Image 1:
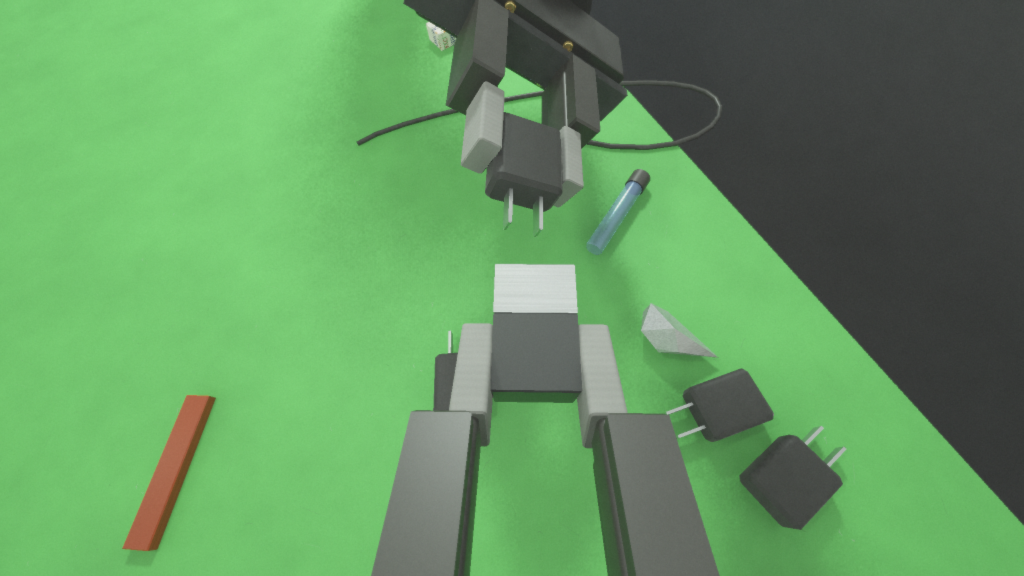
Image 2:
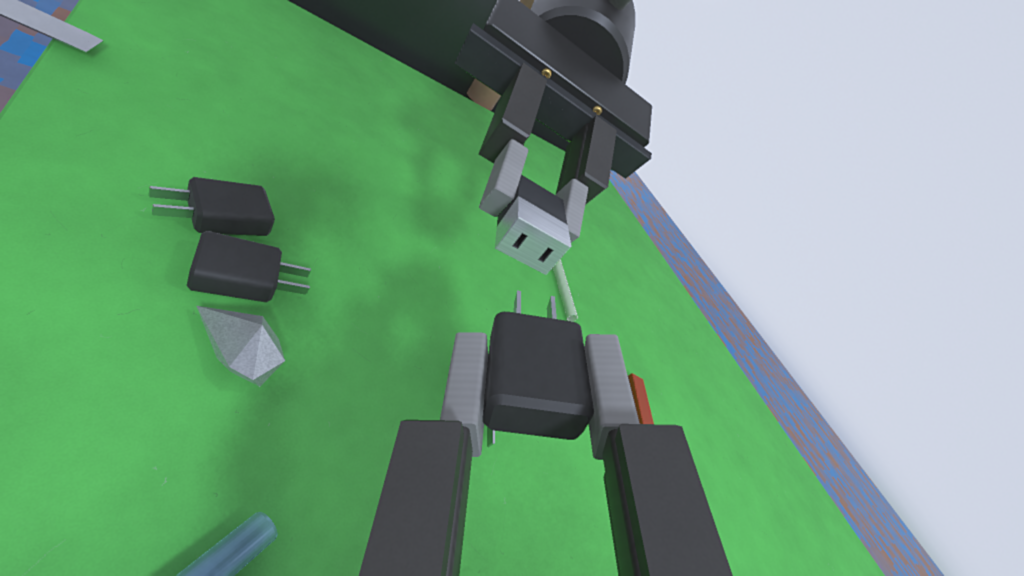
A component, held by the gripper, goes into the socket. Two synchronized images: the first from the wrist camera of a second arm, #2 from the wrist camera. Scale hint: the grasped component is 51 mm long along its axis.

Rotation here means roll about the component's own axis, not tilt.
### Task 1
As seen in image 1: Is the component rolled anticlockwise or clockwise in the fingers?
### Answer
anticlockwise
